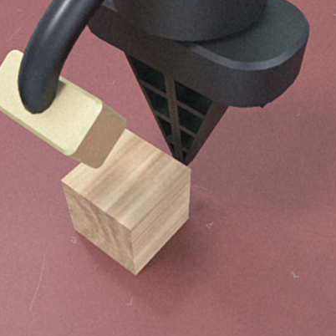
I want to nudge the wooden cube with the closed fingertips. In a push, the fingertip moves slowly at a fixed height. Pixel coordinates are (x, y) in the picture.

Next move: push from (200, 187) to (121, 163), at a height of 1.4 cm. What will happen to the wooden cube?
It slides, and turns counterclockwise by about 10° (seen from above).
